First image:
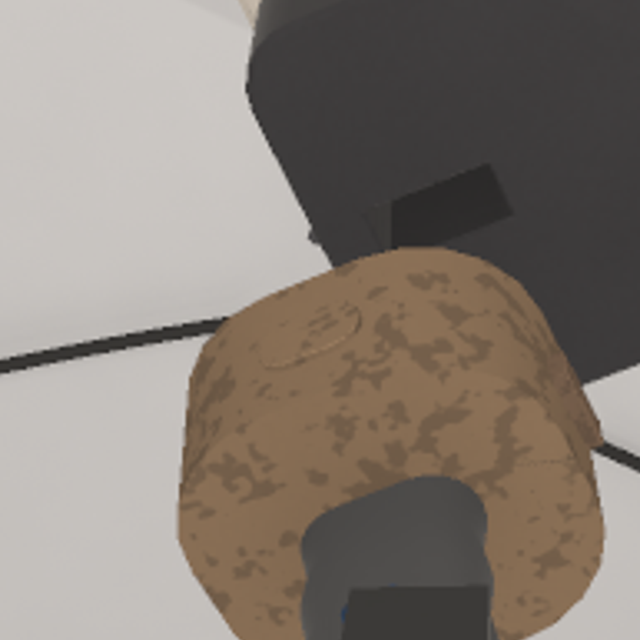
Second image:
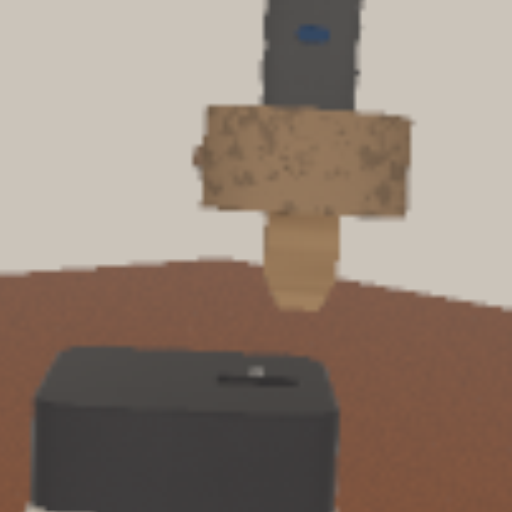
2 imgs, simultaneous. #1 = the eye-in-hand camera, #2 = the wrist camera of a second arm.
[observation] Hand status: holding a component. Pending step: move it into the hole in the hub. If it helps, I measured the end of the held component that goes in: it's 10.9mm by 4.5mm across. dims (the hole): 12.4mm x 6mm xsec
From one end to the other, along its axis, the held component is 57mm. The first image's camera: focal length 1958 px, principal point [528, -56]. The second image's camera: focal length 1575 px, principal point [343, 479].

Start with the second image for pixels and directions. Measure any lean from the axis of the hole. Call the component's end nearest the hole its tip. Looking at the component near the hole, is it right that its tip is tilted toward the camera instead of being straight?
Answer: Yes
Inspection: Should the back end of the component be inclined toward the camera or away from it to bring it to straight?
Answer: The back end should be inclined 6° toward the camera.
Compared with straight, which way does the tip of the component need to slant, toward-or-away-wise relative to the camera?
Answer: Away from the camera
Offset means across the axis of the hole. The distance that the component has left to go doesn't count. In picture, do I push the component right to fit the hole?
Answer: No
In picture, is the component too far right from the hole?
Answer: Yes
